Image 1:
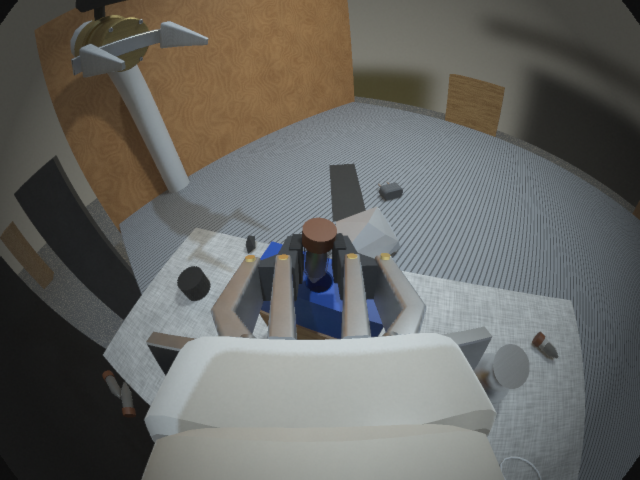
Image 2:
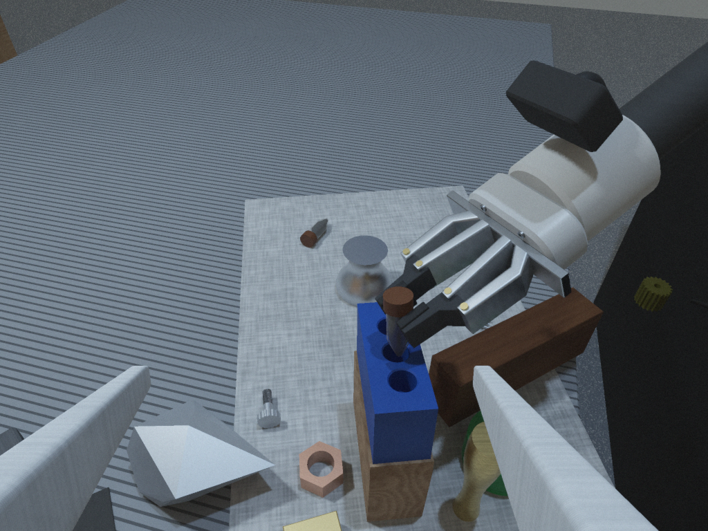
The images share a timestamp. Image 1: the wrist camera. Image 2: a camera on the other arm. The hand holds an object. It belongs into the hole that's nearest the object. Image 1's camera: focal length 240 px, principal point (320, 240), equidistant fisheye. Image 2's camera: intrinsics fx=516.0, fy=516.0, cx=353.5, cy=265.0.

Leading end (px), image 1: (313, 280)
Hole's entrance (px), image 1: (319, 280)
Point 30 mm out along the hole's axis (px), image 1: (318, 251)
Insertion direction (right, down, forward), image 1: [0.00, 0.68, 0.73]
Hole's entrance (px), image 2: (396, 351)
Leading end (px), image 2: (399, 354)
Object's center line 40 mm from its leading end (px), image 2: (398, 304)
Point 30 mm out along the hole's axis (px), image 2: (398, 316)
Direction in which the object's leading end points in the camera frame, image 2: [0.06, 0.84, 0.54]
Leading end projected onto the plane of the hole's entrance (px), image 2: (399, 354)
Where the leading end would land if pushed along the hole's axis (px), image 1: (313, 280)
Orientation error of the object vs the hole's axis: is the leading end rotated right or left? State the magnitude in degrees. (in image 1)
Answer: Left, 5°
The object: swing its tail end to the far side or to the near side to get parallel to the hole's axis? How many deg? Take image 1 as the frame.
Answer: Near side, 1°
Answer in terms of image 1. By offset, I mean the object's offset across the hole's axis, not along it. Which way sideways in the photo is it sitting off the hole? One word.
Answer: left
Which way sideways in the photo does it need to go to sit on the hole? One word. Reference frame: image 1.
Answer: right
